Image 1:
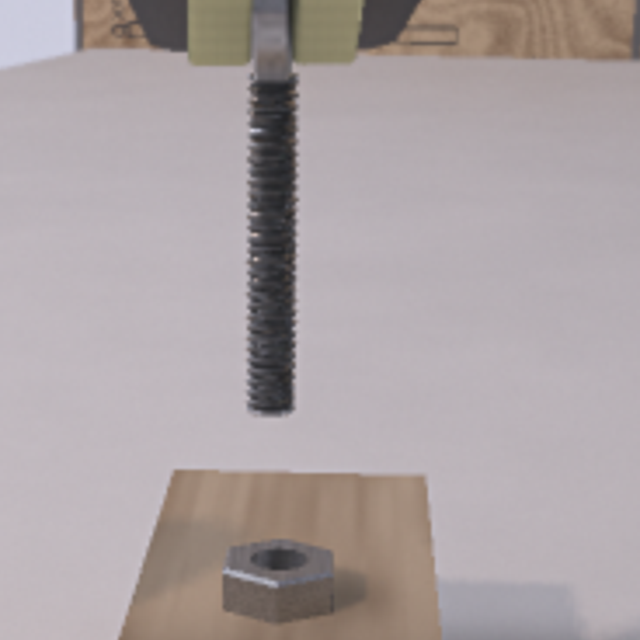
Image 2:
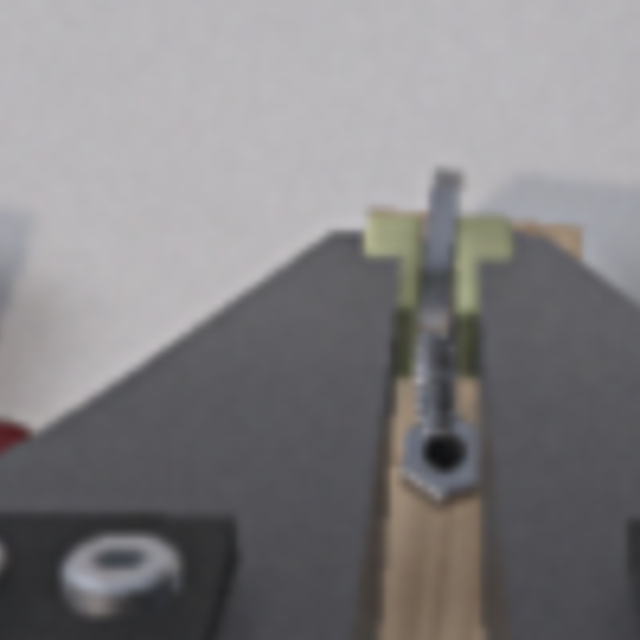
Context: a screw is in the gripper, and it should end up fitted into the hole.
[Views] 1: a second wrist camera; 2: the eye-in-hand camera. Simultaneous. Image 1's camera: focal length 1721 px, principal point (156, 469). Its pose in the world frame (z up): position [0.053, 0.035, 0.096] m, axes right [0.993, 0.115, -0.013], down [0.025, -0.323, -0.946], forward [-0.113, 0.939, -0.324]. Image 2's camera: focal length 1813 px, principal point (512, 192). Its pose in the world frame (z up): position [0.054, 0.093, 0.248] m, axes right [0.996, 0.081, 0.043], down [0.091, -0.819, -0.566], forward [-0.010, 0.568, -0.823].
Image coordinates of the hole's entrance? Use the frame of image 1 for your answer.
(279, 559)
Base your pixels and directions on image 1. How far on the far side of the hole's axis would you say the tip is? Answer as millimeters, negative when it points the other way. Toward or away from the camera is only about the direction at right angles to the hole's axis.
-4
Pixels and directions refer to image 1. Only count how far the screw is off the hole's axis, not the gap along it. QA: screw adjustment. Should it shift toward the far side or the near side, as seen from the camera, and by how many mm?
Far side, 4 mm
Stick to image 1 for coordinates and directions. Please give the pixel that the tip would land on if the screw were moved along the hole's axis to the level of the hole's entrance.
(269, 573)
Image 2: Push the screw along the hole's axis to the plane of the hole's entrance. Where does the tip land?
(436, 479)
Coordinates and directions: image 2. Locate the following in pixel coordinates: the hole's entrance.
(445, 451)
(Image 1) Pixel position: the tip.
(270, 410)
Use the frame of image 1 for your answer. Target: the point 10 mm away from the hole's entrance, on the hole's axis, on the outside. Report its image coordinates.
(280, 468)
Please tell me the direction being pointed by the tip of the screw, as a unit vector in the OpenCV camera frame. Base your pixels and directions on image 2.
[-0.04, 0.57, 0.82]
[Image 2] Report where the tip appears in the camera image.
(437, 418)
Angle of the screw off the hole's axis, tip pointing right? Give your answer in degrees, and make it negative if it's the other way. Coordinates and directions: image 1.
0.0
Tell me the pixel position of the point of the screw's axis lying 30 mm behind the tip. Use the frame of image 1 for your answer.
(273, 101)
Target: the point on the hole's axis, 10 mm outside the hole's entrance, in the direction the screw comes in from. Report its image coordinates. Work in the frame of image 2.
(446, 417)
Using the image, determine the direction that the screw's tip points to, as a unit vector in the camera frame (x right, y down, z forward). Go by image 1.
[0.01, 0.95, 0.32]
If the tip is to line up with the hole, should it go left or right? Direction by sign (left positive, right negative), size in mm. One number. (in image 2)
-1
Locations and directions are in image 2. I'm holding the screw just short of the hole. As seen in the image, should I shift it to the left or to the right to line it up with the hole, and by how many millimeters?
To the right, 1 mm
